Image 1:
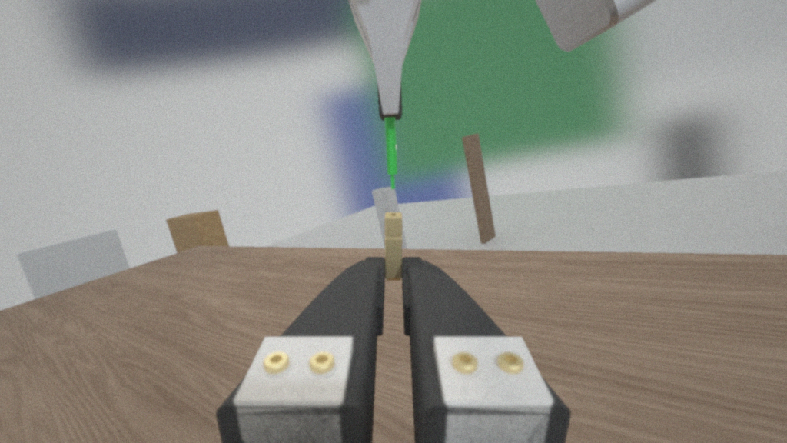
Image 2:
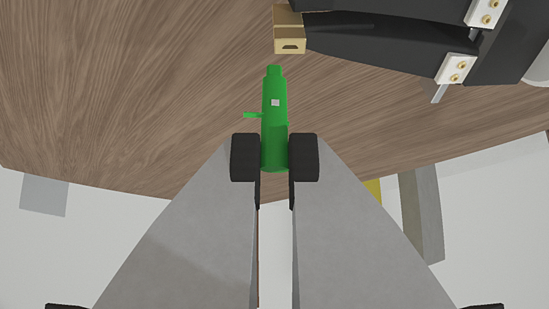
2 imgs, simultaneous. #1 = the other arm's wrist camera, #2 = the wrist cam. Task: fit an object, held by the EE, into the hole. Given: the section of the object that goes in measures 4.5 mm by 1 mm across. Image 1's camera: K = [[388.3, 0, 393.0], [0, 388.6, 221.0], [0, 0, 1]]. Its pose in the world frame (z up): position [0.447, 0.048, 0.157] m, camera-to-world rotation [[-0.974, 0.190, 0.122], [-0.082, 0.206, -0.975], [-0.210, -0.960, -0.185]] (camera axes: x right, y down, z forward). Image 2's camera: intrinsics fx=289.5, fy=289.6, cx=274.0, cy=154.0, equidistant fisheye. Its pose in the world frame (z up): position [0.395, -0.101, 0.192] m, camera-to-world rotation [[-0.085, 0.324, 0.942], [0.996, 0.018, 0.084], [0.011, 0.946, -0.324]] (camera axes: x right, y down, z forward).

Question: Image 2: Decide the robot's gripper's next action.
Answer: Swing the object's back end 3 degrees toward the viewer, pivoting on its tip. Turn it 6 degrees anticlockwise, as seen from its back end. Move the object 0.51 cm to the right. Then guide it straight in.
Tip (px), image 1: (393, 188)
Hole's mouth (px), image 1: (393, 214)
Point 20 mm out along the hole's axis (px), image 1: (393, 158)
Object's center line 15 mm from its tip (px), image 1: (391, 147)
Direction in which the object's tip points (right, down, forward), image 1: [0.05, 0.98, 0.18]
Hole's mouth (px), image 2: (290, 47)
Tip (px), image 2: (274, 65)
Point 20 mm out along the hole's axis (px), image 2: (295, 93)
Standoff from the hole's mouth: 0.87 cm
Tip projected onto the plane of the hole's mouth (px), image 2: (273, 47)
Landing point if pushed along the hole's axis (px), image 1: (393, 211)
